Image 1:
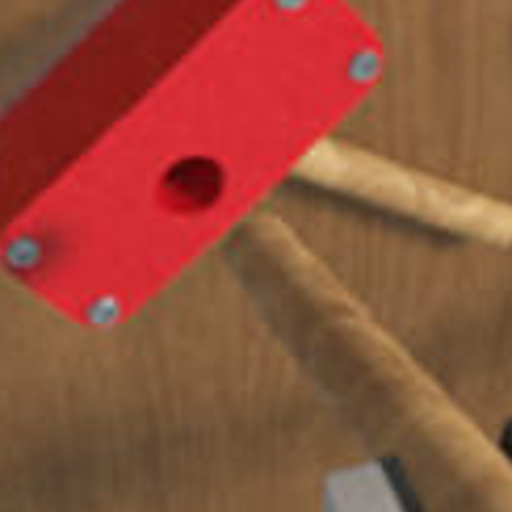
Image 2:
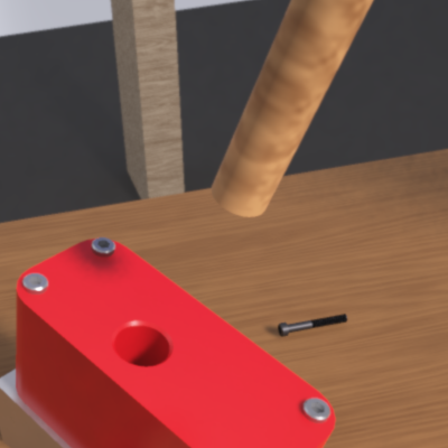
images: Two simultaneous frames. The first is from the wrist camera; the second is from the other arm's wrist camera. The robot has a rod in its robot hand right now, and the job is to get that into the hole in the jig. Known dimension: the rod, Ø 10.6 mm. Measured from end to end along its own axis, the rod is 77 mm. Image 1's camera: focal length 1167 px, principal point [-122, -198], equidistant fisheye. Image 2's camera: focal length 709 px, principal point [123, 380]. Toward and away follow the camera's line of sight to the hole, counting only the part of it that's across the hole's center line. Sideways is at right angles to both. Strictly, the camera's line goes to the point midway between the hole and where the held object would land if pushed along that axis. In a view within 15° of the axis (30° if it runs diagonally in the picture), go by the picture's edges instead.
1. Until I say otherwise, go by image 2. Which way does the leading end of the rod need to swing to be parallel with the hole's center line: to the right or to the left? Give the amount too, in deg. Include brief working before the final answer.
Leading end at [239, 197]
30 mm back along its center line: [313, 38]
If it were straight, that would be at [287, 30]
The difference has a component of 26.7 px to the right
At about 6.72 px/mm, that's 26.7 / 6.72 = 4.0 mm
Its rear end leans asin(4.0 / 30) = 8° that way, so its leading end points to the left
Answer: right, 8°

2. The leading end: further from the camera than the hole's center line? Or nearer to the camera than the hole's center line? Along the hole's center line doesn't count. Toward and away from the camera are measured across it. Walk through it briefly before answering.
Image 2: leading end at [239, 197], hole at [142, 343]
Image 1: leading end at [255, 247], hole at [191, 188]
Let g be the gap along the axis, d the offset away from image 2's camera, and s the offset to the right in image 2
s ≈ 11.5 mm
In image 2 it looks 29.6 mm out along the axis: 0.69 g + 0.72 d - 0.04 s = 29.6
In image 1 it looks 12.5 mm out along the axis: 0.57 g - 0.53 d - 0.63 s = 12.5
Solving: g = 38.8 mm, d = 4.5 mm
Answer: further

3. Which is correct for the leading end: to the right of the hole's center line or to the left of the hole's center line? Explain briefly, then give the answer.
Leading end at [239, 197], hole at [142, 343]
Gap along the axis ≈ 38.8 mm
Pushed straight in, it lands at [196, 341]
Its miss has a component of 52.0 px to the right
Scale that way ≈ 4.51 px/mm
Offset = 52.0 / 4.51 = 11.5 mm
Answer: right
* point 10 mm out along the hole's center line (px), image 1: [206, 216]
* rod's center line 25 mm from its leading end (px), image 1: [322, 327]
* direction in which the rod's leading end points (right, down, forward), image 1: [-0.06, -0.07, 1.00]
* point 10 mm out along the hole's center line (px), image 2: [149, 311]
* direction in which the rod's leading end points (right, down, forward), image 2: [-0.25, 0.59, 0.77]
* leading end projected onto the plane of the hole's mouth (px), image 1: [185, 129]

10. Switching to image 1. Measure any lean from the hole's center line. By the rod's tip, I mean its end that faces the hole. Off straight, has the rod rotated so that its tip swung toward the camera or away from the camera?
Away from the camera

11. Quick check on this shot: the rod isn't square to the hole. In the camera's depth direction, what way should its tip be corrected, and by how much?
Toward the camera, 5°
